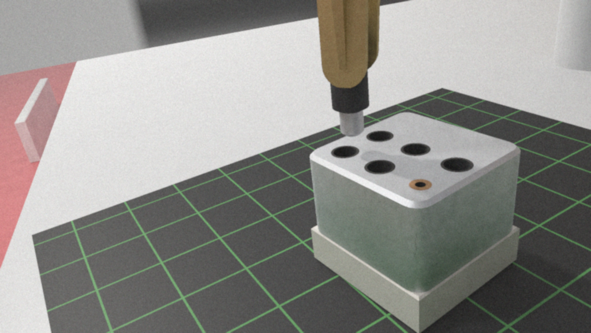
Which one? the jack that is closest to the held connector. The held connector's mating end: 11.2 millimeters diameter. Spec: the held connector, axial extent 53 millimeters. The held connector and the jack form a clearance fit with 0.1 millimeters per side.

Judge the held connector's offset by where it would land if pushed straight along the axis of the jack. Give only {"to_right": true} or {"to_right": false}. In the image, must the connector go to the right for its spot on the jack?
{"to_right": false}
